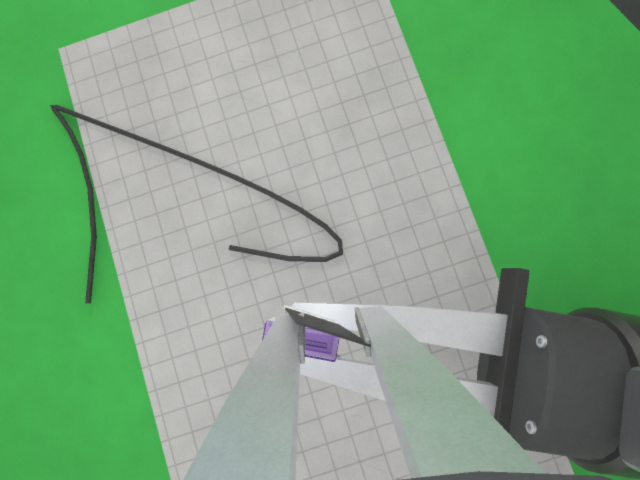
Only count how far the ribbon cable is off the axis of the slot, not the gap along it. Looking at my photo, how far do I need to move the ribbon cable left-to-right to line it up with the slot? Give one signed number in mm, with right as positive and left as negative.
-3.5 mm

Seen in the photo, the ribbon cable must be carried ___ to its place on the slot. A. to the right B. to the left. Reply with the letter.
B

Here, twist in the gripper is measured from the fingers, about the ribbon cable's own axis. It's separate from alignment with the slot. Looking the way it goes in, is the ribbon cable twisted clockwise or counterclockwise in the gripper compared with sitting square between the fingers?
It's twisted clockwise in the gripper.

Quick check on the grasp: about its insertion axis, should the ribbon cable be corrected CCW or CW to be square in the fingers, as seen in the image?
CCW

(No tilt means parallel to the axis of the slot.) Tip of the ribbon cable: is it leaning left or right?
Left.

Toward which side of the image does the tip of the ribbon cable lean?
Left

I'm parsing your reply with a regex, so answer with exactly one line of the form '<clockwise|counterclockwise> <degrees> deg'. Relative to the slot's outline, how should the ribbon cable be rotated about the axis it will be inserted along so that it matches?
counterclockwise 8 deg

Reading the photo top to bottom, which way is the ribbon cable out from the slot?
Toward the top

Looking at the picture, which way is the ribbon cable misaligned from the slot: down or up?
Up

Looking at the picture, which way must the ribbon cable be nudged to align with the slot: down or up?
Down
